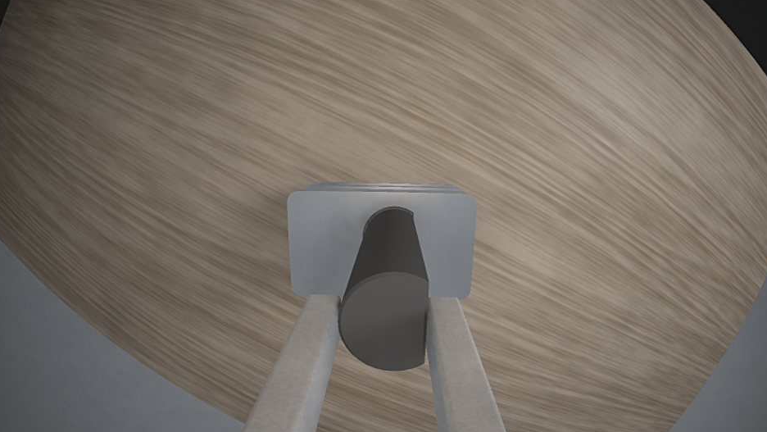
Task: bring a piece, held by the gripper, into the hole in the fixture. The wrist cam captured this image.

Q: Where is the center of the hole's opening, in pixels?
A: (394, 237)

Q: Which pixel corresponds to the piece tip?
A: (394, 238)

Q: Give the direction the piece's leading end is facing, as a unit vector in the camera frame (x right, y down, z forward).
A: [-0.01, -0.19, 0.98]

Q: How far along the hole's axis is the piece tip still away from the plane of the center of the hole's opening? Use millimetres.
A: Can't tell exactly from nearly end-on: about 0 to 13 mm. A look from the side would help.

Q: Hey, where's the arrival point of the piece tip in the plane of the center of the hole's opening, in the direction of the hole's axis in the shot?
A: (394, 237)

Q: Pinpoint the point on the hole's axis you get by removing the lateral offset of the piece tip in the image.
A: (394, 238)

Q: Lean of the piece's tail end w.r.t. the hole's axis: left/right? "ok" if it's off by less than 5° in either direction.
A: ok

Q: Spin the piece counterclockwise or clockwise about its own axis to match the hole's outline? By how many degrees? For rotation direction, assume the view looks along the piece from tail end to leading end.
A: 0°

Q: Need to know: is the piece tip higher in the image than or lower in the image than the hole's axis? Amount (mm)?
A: 0.1 mm lower

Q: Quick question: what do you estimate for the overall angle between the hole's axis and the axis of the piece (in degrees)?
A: 0
